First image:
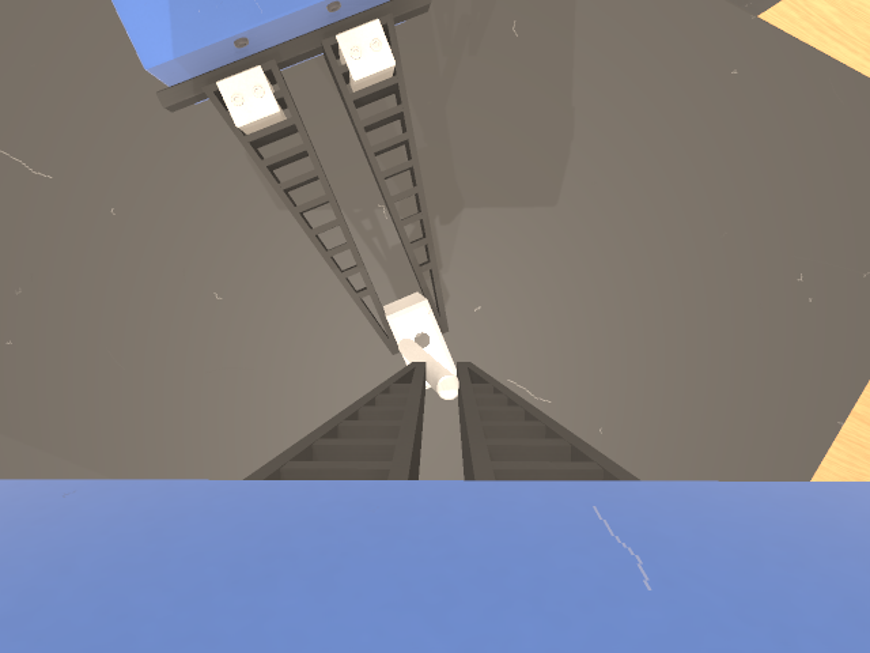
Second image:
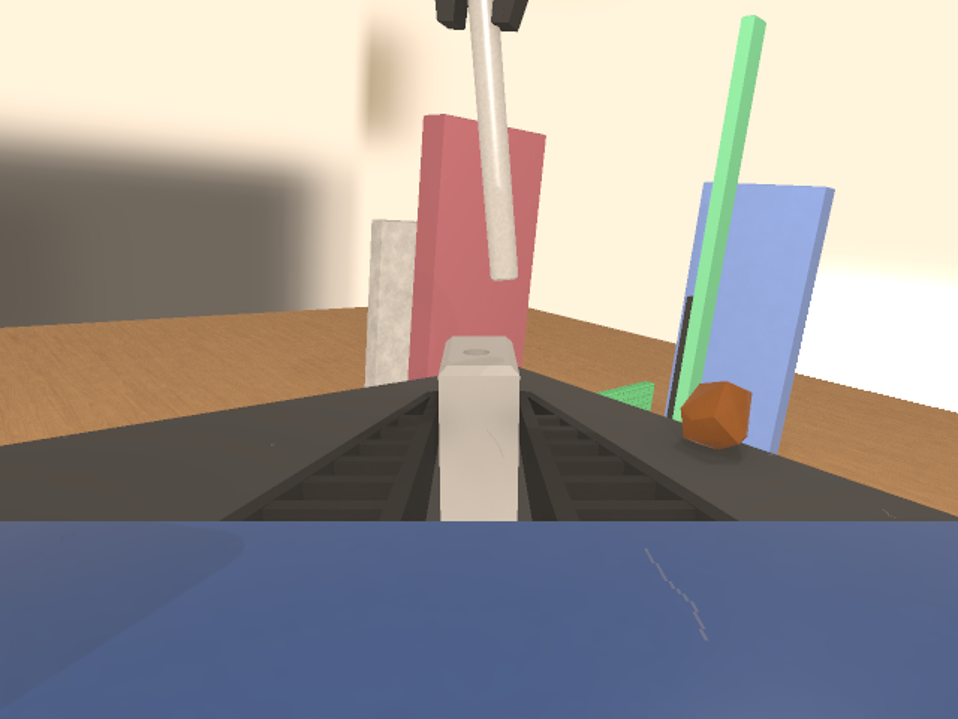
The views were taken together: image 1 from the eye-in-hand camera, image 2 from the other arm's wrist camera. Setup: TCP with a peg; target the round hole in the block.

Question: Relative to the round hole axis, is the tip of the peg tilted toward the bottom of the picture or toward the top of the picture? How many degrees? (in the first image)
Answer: Down, 0.1 degrees

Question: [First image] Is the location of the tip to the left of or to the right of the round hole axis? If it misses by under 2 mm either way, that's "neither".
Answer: Left

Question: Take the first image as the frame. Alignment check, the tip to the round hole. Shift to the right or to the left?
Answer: Right
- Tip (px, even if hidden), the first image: (406, 346)
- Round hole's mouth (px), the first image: (422, 340)
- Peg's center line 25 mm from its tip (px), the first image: (418, 357)
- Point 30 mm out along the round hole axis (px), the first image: (429, 352)
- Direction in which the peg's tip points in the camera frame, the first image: [-0.20, -0.11, 0.97]
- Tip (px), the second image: (504, 279)
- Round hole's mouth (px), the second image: (476, 352)
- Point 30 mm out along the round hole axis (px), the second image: (476, 225)
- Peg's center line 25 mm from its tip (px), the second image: (495, 166)
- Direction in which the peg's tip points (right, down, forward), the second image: [0.09, 0.97, 0.22]
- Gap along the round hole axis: 18.1 mm
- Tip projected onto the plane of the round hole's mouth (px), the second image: (503, 355)
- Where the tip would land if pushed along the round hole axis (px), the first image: (403, 339)

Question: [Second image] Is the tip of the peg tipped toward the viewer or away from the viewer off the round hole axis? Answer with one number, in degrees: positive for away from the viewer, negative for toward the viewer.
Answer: -1.8

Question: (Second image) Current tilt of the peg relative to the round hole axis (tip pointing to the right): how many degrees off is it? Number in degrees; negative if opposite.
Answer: 5.0

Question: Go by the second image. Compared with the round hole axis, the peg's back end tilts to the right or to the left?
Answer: Left

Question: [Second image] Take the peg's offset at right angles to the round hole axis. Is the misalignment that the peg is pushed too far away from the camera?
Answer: No

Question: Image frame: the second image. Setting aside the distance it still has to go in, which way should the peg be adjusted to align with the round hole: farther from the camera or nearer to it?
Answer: Farther
